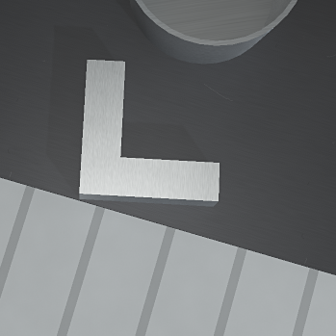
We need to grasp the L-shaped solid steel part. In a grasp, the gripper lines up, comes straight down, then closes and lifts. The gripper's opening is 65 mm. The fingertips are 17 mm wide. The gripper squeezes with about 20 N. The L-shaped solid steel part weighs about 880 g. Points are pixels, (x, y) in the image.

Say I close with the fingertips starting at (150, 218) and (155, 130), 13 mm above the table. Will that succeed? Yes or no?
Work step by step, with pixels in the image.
Way in: clear.
The fingers overlap it by 11 mm from their tips.
Width at the pads: 28 mm
Once gripped, the pads press on it head-on.
Weight: about 880 g
Center of mass: (129, 152), 28 mm horizontally from the middle of where it's gripped
The pads can hold that.
Answer: Yes
